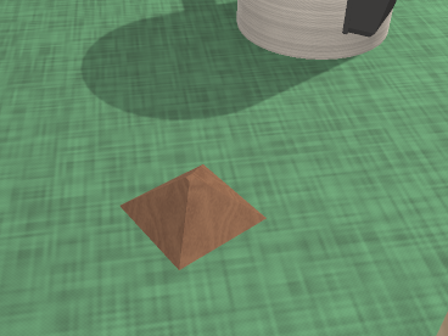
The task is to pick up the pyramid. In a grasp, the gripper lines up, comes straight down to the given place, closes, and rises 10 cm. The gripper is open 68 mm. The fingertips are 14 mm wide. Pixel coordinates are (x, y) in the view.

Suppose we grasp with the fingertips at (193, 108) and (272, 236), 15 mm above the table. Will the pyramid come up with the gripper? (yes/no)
no
